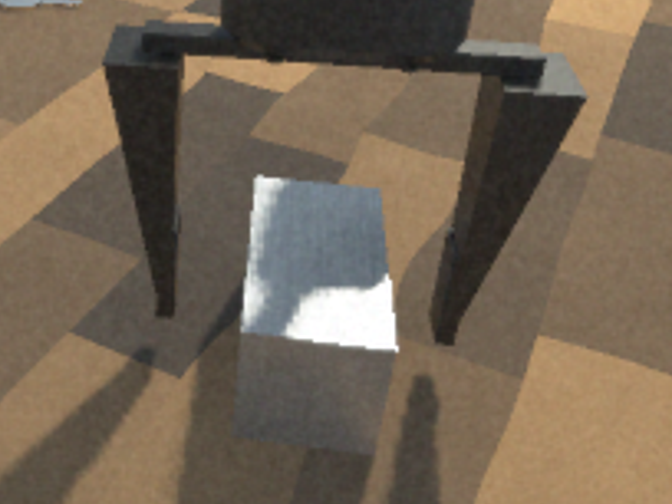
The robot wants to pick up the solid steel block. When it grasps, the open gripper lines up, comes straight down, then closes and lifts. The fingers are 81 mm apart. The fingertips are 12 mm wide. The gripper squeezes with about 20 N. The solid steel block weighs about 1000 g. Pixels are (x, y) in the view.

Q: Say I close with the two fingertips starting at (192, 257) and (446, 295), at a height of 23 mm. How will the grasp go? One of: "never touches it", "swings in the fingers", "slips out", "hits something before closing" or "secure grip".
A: secure grip
